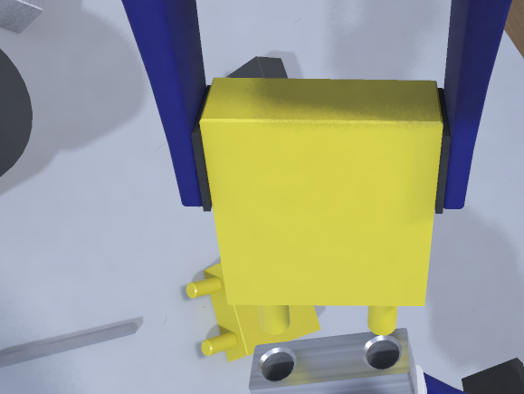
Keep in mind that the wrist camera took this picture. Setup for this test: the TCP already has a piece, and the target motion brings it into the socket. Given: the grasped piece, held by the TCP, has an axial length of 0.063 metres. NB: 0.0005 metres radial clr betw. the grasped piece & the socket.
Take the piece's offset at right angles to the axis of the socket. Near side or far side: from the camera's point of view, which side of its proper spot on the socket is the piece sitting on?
Far side
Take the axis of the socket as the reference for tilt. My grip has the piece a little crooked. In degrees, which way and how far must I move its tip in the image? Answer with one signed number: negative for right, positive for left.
-10°
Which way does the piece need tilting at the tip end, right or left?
Right
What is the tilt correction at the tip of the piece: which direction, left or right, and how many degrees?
Right, 10°
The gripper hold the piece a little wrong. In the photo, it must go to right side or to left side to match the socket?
Left side
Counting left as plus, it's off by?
-2 mm
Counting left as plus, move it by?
2 mm
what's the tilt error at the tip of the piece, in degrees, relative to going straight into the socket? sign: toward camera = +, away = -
-4°
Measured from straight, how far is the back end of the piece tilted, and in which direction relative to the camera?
4°, toward the camera
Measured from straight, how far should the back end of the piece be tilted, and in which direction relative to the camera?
4°, away from the camera
